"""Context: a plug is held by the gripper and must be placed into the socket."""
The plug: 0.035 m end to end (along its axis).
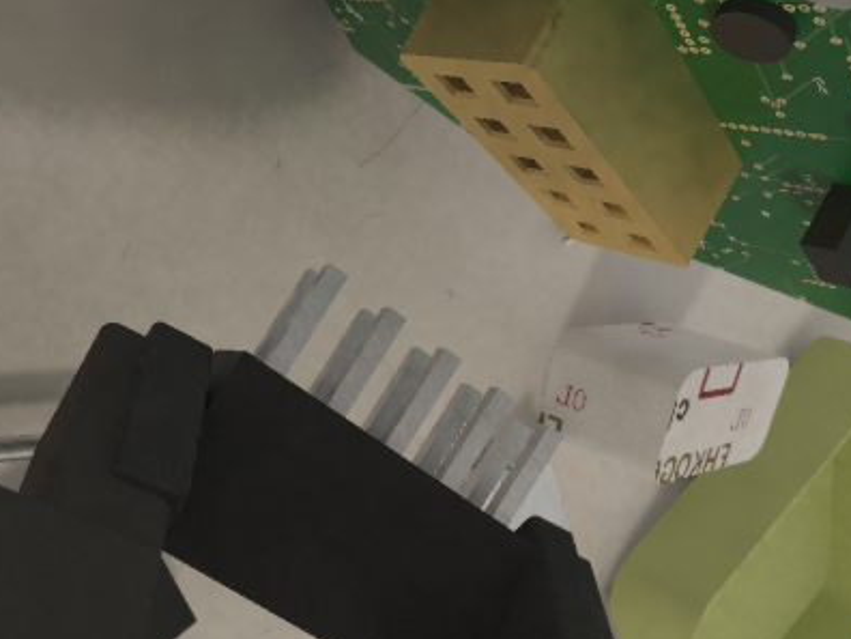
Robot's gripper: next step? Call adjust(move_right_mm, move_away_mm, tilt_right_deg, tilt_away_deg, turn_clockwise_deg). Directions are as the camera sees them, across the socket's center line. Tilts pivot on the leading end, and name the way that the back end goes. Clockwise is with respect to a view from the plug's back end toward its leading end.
adjust(2.5, 1.3, 4, 6, 28)
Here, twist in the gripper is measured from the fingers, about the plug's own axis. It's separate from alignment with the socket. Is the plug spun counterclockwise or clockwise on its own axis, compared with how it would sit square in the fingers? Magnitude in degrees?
2° counterclockwise
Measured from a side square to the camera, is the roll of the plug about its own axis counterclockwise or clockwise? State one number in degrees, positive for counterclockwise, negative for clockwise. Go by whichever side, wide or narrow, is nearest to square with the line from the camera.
-20
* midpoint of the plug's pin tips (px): (435, 353)
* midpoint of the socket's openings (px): (555, 171)
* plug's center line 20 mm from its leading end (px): (344, 498)
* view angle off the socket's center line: 72°
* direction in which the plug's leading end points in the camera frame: [0.53, -0.85, 0.02]
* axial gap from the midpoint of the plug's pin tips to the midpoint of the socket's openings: 25.0 mm
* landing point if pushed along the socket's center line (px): (538, 158)
